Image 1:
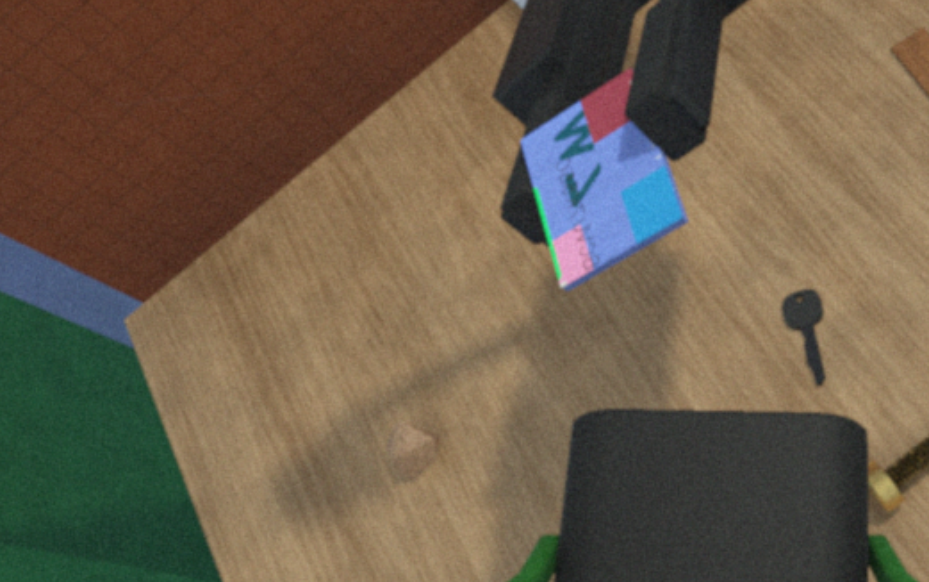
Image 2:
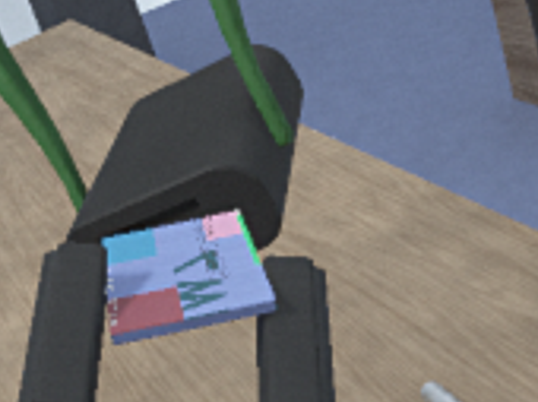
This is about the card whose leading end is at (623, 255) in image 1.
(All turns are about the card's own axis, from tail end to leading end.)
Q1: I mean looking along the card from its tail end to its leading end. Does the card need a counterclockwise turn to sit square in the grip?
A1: No
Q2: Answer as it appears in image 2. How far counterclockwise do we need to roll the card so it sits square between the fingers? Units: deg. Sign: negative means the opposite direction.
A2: -13.8
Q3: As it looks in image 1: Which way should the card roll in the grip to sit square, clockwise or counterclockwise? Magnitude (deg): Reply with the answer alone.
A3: 13.8° counterclockwise
